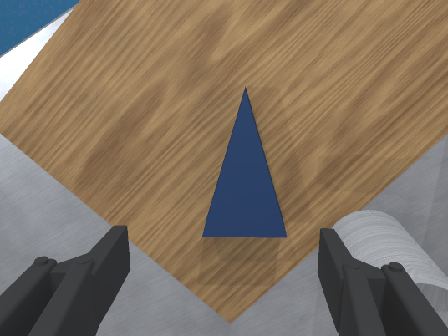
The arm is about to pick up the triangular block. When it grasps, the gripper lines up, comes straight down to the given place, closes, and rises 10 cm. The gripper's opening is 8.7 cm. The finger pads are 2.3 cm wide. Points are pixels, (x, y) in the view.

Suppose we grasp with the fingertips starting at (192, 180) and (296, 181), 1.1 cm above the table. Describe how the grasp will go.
It's held firmly, and lifts cleanly.
